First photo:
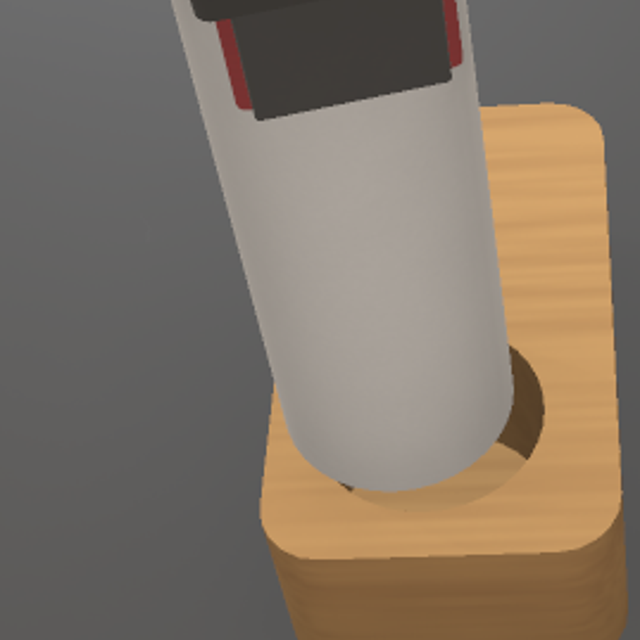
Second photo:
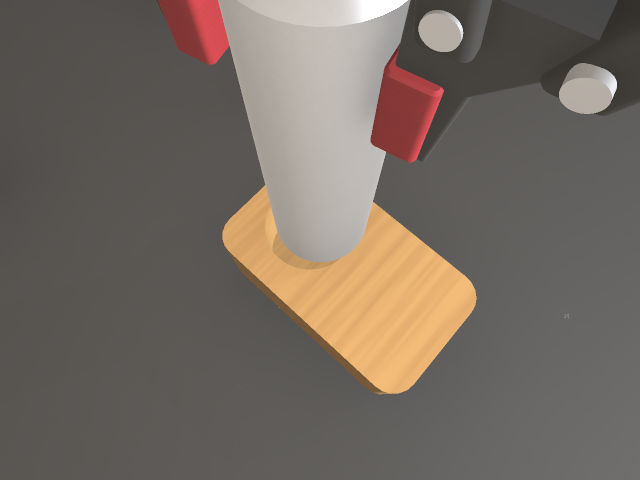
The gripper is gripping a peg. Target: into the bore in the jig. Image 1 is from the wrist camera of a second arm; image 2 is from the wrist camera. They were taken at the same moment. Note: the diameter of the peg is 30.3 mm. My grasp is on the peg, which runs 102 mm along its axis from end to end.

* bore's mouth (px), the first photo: [428, 413]
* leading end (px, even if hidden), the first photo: [400, 403]
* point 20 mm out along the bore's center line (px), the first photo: [410, 316]
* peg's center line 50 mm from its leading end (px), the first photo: [348, 136]
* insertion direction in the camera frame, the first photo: [0.11, 0.71, 0.70]
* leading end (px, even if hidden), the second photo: [321, 220]
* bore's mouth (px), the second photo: [310, 225]
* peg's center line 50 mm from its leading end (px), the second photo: [321, 141]
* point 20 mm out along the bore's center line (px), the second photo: [308, 201]
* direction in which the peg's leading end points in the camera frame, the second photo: [0.00, 0.33, 0.94]
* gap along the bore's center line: 0 mm
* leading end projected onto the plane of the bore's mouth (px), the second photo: [321, 221]
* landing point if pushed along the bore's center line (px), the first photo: [400, 404]

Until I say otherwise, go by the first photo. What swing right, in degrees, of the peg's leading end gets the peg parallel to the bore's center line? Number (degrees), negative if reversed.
0

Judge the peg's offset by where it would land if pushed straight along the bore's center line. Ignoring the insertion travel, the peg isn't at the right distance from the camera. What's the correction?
Bring it closer to the camera.

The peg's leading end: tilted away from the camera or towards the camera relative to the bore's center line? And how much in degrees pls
0°

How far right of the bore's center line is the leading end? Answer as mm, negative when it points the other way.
-3

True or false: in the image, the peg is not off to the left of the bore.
False

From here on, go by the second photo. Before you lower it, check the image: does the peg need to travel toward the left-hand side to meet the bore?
Yes

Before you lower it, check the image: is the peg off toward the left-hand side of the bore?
No
